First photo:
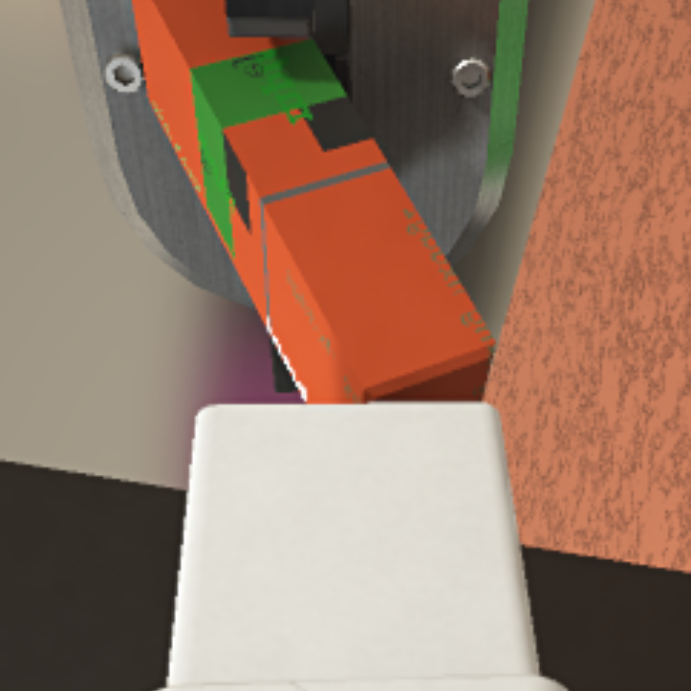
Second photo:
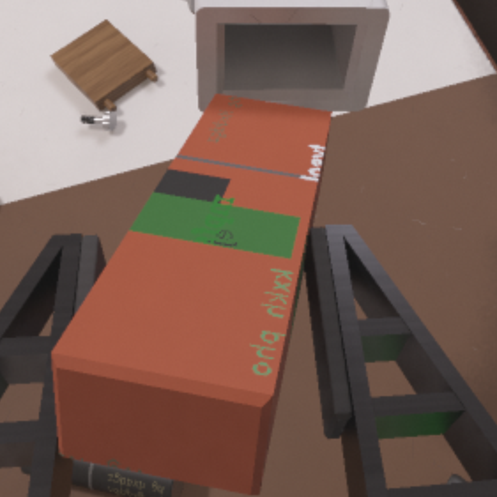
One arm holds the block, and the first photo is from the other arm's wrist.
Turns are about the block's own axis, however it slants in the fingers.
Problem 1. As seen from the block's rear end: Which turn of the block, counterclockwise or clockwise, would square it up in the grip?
counterclockwise

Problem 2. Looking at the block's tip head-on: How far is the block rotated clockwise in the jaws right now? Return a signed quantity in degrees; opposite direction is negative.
-4

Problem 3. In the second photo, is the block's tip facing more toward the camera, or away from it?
away
